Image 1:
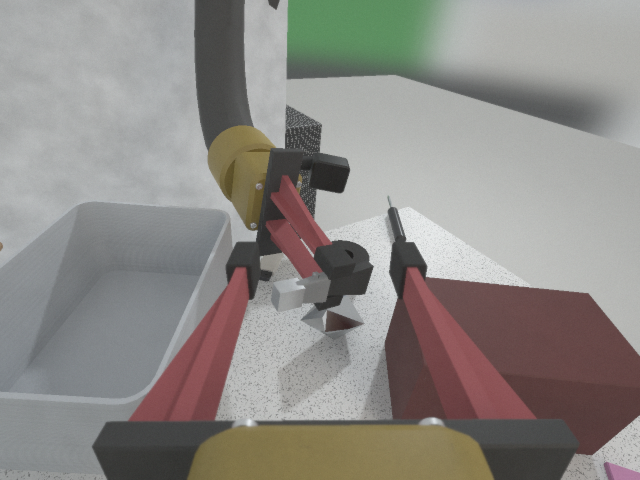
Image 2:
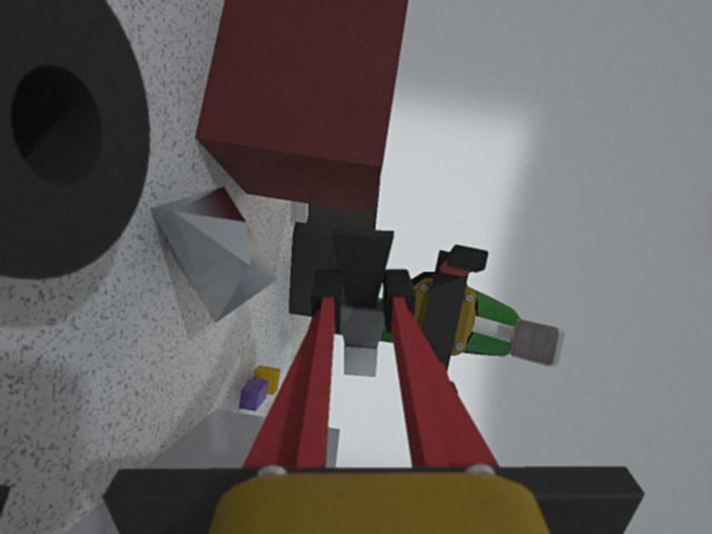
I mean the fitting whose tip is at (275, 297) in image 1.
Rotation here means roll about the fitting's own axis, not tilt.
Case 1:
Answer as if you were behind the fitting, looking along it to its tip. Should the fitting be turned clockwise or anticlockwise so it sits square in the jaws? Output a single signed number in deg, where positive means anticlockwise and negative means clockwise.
+7
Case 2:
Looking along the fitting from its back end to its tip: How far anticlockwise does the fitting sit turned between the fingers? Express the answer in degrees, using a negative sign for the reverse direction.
-7
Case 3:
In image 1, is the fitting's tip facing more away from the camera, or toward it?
toward
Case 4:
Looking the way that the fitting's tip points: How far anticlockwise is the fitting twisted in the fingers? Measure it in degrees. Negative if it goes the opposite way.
-7
